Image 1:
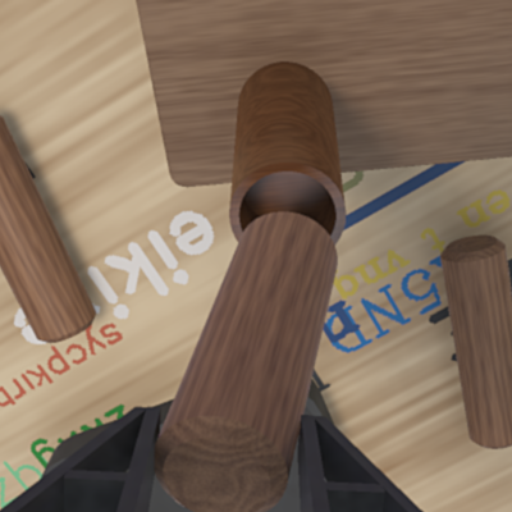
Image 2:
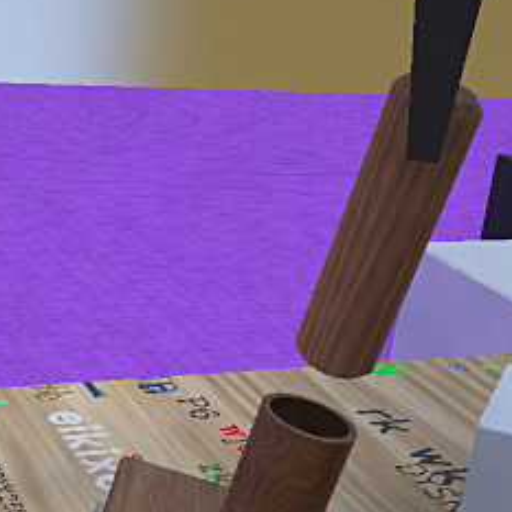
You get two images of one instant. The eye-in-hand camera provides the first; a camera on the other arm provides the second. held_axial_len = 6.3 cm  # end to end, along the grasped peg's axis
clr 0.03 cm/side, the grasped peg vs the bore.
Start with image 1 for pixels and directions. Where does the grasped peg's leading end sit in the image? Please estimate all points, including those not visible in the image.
[289, 252]
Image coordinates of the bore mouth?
[287, 216]
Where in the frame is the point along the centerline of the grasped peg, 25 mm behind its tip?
[265, 326]
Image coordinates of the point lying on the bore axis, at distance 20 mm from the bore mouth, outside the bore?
[288, 268]
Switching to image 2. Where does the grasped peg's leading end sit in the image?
[332, 359]
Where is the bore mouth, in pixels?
[309, 417]
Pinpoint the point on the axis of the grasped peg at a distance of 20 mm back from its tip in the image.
[363, 281]
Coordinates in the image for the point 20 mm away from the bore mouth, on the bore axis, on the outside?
[341, 337]
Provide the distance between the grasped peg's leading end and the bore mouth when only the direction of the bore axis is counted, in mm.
14.4 mm
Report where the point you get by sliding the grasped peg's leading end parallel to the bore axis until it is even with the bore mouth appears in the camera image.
[309, 416]
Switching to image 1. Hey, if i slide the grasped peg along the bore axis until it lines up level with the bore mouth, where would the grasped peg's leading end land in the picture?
[288, 216]
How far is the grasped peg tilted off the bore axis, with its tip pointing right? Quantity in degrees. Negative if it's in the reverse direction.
9
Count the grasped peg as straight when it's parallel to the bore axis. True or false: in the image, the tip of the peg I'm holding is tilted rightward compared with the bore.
True
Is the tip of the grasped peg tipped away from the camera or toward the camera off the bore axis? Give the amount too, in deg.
away, 1 degree
